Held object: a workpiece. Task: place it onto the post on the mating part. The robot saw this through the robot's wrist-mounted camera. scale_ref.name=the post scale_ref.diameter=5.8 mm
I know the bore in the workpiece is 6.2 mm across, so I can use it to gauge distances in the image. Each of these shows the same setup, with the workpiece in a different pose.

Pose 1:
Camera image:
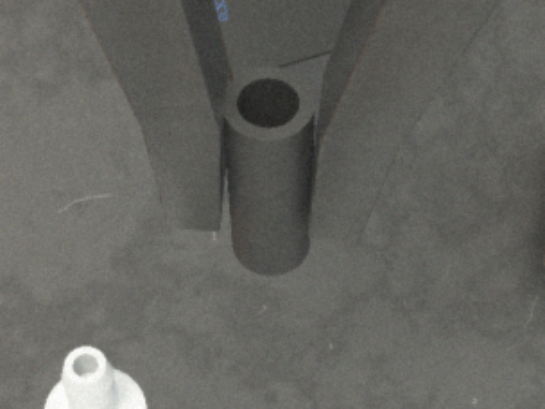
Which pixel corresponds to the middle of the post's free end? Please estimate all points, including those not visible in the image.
(85, 365)

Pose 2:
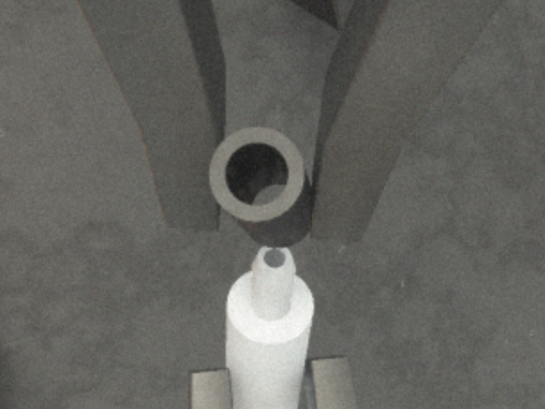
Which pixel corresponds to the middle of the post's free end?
(274, 258)

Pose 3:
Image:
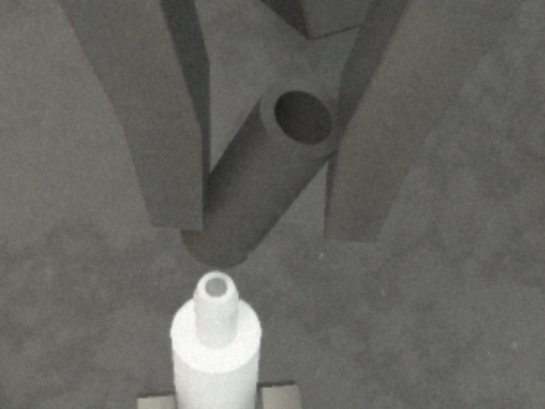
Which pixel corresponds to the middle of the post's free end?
(216, 287)
